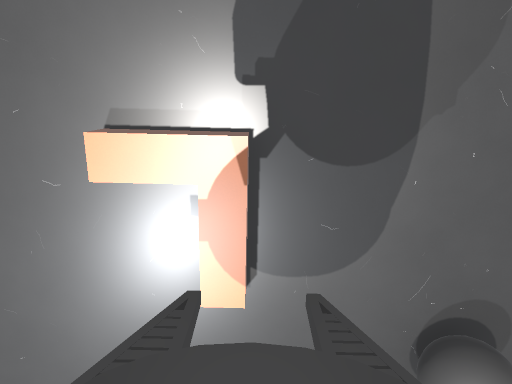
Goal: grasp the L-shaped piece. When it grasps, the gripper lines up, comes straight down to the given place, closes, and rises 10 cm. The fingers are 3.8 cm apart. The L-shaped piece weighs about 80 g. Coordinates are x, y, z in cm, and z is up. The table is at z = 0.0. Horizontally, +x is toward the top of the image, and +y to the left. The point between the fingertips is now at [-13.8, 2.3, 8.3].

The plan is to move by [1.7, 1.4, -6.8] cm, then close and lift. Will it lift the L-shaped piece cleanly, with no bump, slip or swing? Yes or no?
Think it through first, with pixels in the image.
Open fingertips: [195, 198] and [265, 200]
Their height above the table: 1.6 cm
Way in: clear.
The fingers overlap it by 0.7 cm from their tips.
Width at the pads: 2.5 cm
Once gripped, the pads press on it head-on.
Weight: about 80 g
Center of mass: [197, 197], 1.4 cm horizontally from the middle of where it's gripped
The pads can hold that.
Answer: Yes

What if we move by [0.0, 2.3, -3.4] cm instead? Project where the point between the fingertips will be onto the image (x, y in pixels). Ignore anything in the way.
[205, 255]

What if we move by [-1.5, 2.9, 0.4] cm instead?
[174, 341]

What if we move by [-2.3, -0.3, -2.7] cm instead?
[260, 309]

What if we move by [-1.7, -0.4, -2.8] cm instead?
[263, 297]

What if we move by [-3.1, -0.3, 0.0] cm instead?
[261, 369]

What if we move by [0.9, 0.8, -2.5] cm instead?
[236, 246]

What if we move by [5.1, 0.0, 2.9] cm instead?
[251, 180]
